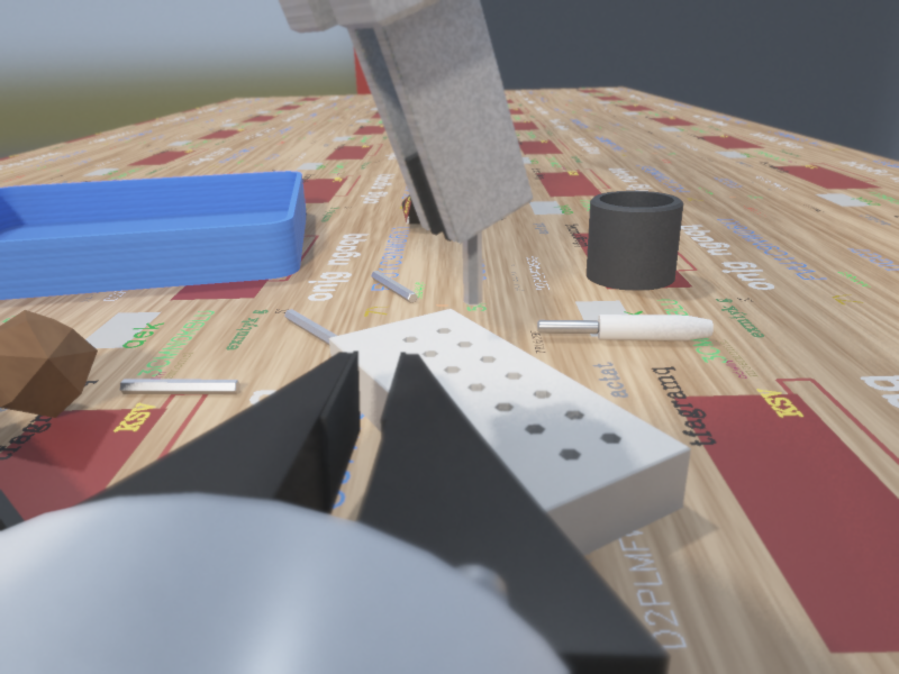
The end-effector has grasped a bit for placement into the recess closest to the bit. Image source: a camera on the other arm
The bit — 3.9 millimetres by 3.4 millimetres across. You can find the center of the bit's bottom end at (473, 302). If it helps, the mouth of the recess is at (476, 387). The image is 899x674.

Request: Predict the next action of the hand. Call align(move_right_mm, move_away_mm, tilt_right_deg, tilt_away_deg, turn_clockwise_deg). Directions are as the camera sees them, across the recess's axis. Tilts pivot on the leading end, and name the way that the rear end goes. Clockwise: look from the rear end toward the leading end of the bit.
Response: align(0.5, -0.3, 0, 0, 0)
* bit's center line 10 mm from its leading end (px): (472, 255)
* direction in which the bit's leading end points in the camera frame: [0.03, 0.91, 0.41]
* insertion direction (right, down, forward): [0.03, 0.91, 0.41]
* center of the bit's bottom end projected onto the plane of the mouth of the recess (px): (474, 386)
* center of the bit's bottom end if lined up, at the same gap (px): (475, 303)
